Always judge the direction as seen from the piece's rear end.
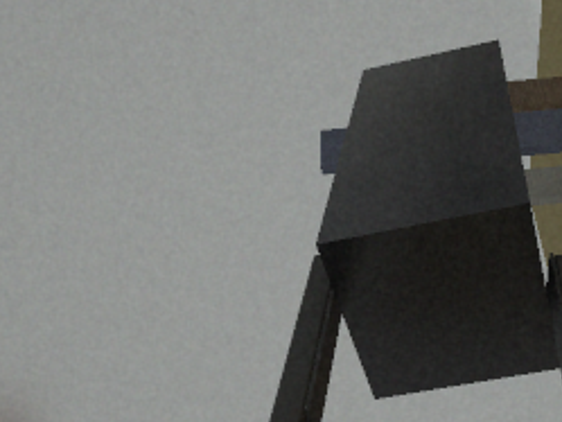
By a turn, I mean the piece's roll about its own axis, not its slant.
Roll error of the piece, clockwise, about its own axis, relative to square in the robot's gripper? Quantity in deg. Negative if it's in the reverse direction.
-13
